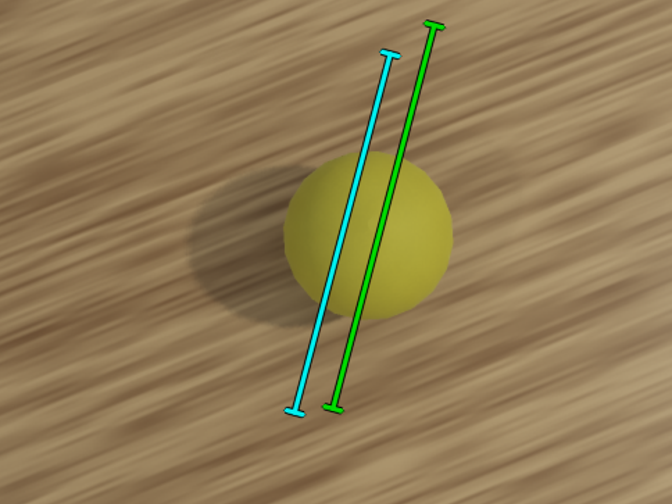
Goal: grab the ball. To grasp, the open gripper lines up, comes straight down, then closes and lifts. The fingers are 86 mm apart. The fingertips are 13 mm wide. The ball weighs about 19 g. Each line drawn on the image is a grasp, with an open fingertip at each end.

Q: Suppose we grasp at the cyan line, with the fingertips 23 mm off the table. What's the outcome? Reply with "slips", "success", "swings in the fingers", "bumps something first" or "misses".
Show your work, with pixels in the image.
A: Open fingertips: (294, 412) and (390, 54)
Way in: clear.
The fingers overlap it by 16 mm from their tips.
Width at the pads: 37 mm
Once gripped, the pads press on it about 10° from head-on.
Weight: about 19 g
Center of mass: (367, 235), 6 mm horizontally from the middle of where it's gripped
The pads can hold that.
Answer: success
